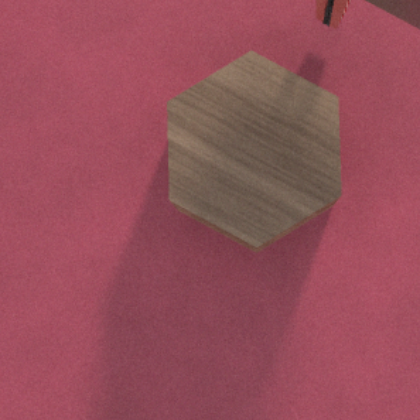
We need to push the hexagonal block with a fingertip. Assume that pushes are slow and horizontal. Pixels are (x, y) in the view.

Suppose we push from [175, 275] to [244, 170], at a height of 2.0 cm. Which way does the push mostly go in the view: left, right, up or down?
up

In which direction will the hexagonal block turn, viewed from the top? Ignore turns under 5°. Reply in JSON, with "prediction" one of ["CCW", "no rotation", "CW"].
{"prediction": "no rotation"}
